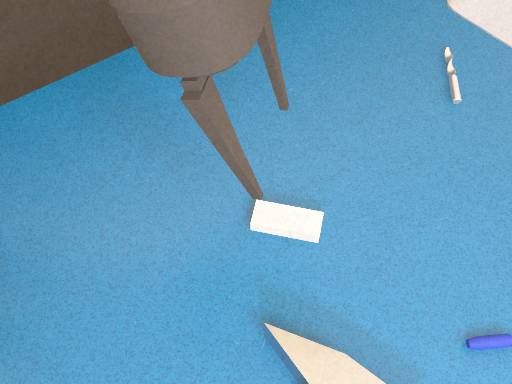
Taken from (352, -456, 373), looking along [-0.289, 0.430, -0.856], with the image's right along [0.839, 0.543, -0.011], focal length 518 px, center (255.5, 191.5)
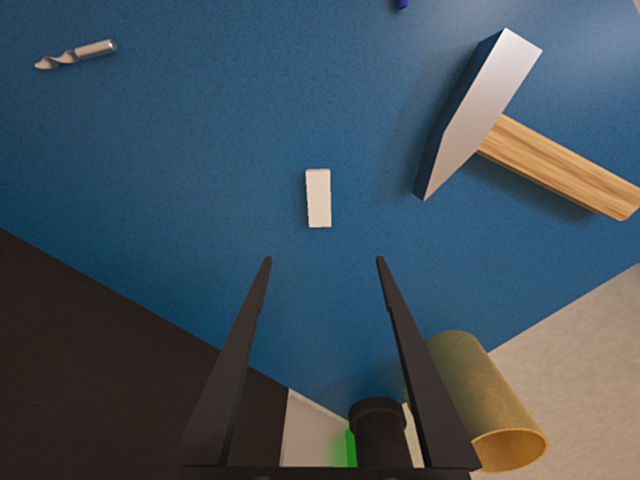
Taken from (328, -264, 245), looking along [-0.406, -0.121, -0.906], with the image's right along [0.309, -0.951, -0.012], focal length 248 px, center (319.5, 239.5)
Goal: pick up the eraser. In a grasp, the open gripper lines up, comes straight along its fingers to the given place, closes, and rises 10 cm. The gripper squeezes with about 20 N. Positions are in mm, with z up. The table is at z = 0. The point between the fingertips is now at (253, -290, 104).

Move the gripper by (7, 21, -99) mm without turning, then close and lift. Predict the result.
It's held firmly, and lifts cleanly.
